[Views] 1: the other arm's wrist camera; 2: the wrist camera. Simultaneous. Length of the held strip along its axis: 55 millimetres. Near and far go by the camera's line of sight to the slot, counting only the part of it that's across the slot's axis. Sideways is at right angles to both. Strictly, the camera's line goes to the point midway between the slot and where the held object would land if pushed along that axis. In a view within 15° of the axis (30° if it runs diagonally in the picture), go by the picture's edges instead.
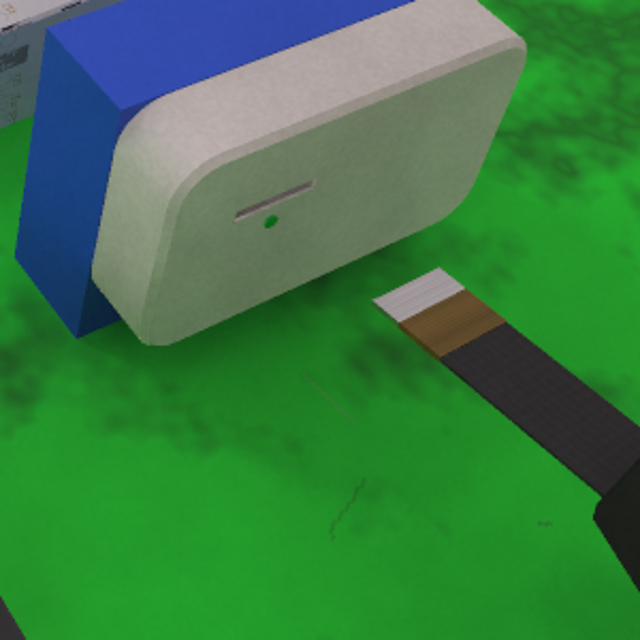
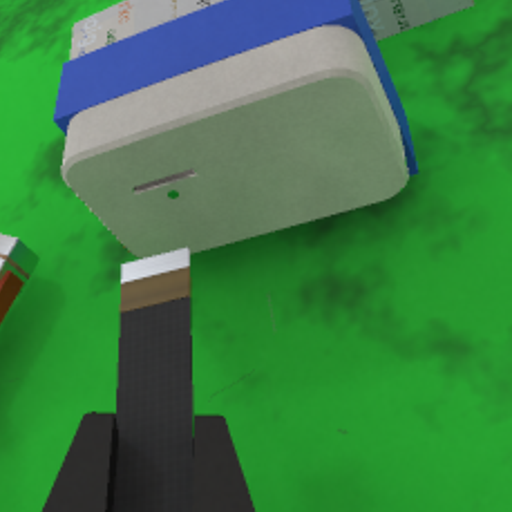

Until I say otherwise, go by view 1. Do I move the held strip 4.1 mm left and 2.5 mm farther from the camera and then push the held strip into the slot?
No. Tilt the held strip's rear end 7° left, pivoting on its tip. Turn it 6° counterclockwise, as seen from its rear end. Then make that move, and push it straight in.

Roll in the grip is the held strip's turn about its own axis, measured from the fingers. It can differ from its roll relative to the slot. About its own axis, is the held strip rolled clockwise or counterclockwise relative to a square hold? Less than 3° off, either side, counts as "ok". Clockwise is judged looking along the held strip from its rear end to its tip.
Counterclockwise

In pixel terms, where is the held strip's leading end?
x=405, y=285

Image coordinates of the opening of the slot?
x=276, y=200

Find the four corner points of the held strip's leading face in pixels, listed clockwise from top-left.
x=372, y=300, x=439, y=267, x=437, y=272, x=370, y=305

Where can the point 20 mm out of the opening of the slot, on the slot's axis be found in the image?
x=383, y=314

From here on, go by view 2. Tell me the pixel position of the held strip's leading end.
x=155, y=257

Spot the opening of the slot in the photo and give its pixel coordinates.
x=163, y=181

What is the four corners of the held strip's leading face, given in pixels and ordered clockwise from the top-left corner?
x=122, y=264, x=188, y=247, x=189, y=250, x=123, y=267

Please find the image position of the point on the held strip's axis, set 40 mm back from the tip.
x=153, y=481

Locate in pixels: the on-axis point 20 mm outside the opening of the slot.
x=159, y=272

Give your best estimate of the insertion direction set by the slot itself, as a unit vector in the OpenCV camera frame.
[0.04, -0.79, 0.61]

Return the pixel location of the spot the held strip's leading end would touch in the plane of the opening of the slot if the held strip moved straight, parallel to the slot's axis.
x=160, y=164

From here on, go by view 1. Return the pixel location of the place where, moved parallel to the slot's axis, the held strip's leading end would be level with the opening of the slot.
x=294, y=171

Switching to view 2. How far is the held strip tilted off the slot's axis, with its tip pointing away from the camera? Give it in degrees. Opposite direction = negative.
+6

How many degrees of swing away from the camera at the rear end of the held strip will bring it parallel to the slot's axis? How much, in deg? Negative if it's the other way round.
+6
